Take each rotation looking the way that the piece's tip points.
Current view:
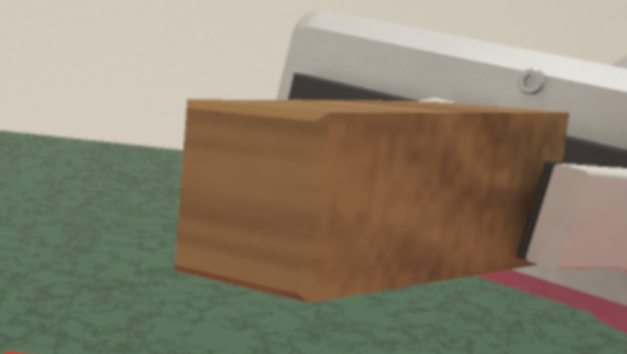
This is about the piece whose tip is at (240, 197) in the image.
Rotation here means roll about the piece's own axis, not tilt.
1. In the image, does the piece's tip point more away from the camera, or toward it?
toward

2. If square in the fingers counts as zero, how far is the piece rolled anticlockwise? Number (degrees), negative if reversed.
-8
